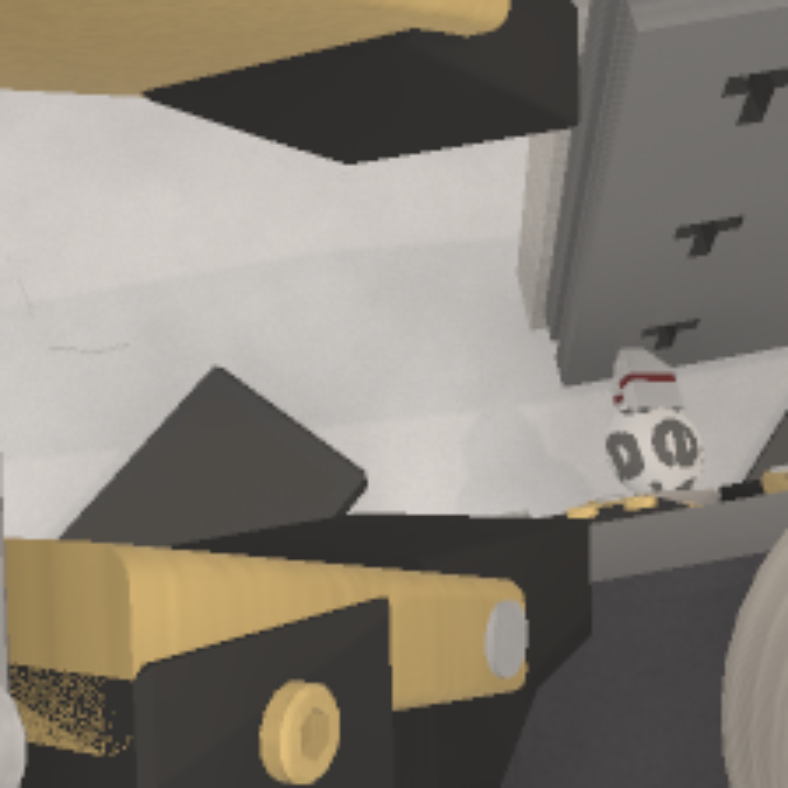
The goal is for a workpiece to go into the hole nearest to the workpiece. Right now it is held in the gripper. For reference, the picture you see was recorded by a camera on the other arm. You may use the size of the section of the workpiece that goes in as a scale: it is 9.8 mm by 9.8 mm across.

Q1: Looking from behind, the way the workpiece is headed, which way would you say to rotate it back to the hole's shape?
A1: Counterclockwise.
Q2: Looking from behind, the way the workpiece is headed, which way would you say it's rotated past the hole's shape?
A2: Clockwise.
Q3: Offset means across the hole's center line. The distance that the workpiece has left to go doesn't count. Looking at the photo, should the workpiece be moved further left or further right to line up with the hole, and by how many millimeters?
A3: Further right, 7.7 mm
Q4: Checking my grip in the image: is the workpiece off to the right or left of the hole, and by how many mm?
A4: Left, 7.7 mm
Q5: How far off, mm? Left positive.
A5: 7.7 mm
